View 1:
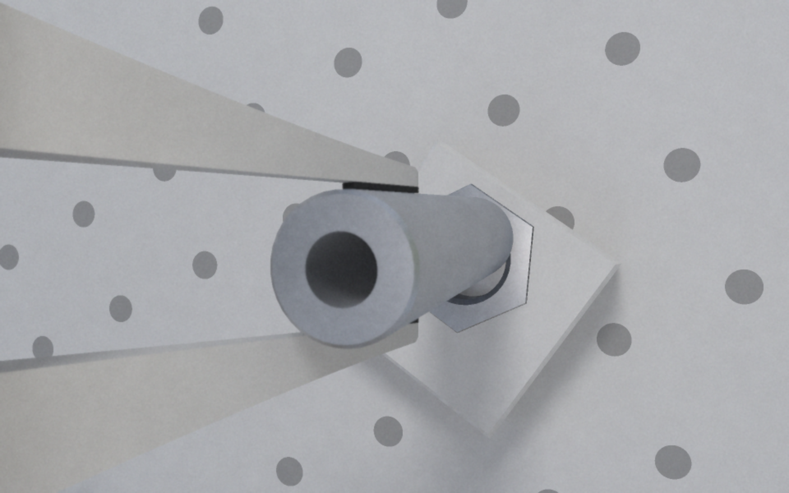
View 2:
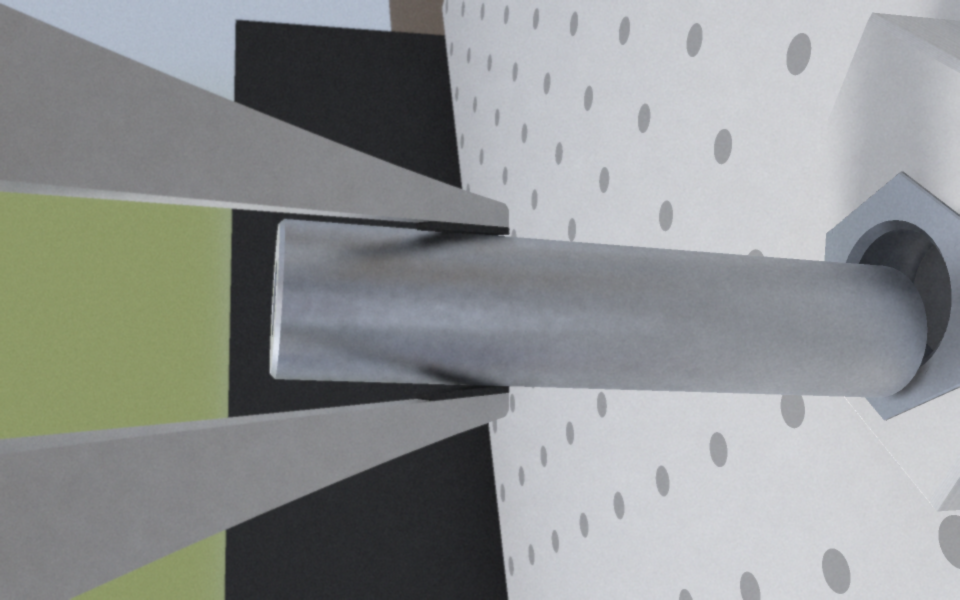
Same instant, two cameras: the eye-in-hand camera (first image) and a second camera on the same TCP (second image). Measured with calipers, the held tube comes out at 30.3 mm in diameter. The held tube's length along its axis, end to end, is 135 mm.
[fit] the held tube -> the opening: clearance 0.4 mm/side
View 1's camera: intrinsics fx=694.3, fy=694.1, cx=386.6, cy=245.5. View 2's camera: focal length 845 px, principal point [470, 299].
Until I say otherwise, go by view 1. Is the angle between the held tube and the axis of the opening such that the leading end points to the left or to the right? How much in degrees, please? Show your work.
Leading end at [472, 237]
50 mm back along its center line: [442, 245]
If it were straight, that would be at [444, 235]
The difference has a component of 2.7 px to the left
At about 3.24 px/mm, that's 2.7 / 3.24 = 0.8 mm
Its back end leans asin(0.8 / 50) = 1° that way, so its leading end points to the right
=> 1° right

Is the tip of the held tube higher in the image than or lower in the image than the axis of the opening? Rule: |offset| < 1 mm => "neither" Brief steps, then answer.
Leading end at [472, 237], opening at [463, 258]
Gap along the axis ≈ 1.0 mm
Pushed straight in, it lands at [472, 237]
Its miss has a component of 20.8 px toward the top of the picture
Scale that way ≈ 2.67 px/mm
Offset = 20.8 / 2.67 = 7.8 mm
=> Higher

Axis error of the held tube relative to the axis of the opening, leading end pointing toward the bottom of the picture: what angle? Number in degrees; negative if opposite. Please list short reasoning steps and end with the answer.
Leading end at [472, 237]
50 mm back along its center line: [442, 245]
If it were straight, that would be at [444, 235]
The difference has a component of 9.2 px toward the bottom of the picture
At about 3.3 px/mm, that's 9.2 / 3.3 = 2.8 mm
Its back end leans asin(2.8 / 50) = 3° that way, so its leading end points toward the top of the picture
=> -3

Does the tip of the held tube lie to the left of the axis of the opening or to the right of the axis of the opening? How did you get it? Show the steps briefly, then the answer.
Leading end at [472, 237], opening at [463, 258]
Gap along the axis ≈ 1.0 mm
Pushed straight in, it lands at [472, 237]
Its miss has a component of 8.9 px to the right
Scale that way ≈ 2.65 px/mm
Offset = 8.9 / 2.65 = 3.4 mm
=> Right
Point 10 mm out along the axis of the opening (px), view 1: [458, 259]
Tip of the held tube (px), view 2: [876, 331]
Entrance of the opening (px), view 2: [890, 297]
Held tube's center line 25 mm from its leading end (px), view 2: [781, 326]
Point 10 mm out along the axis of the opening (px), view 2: [852, 297]
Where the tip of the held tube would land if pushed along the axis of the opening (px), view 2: [880, 331]

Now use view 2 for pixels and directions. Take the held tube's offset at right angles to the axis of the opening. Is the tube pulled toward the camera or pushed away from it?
pushed

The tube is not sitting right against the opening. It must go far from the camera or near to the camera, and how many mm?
Near to the camera, by 3.5 mm.
